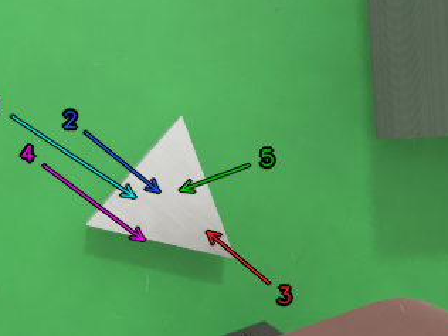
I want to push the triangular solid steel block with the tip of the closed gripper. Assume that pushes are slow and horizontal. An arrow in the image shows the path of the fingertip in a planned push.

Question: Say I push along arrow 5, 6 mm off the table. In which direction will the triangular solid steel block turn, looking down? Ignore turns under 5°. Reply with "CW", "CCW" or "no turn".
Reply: no turn
